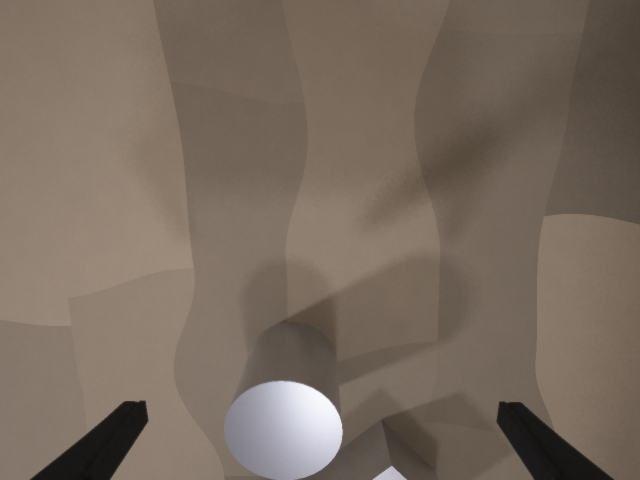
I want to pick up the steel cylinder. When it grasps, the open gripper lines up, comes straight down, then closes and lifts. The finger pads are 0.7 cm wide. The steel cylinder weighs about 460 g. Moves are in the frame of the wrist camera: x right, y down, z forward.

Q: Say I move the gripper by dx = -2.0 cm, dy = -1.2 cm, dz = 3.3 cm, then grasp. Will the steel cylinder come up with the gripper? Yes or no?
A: No
